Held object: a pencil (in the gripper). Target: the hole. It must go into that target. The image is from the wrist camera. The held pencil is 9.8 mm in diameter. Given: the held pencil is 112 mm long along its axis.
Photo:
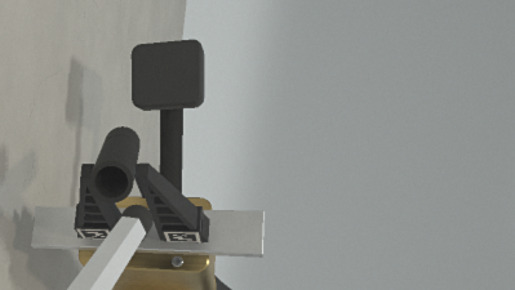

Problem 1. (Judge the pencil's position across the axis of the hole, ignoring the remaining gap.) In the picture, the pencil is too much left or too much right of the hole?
Too much right

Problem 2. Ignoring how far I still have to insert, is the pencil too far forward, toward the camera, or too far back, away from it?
It's too far back.

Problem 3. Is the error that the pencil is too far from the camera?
Yes

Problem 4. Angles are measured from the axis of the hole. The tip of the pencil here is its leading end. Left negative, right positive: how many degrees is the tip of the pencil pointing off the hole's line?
10°

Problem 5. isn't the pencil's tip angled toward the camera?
yes

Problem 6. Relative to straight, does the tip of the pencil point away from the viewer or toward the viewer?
toward
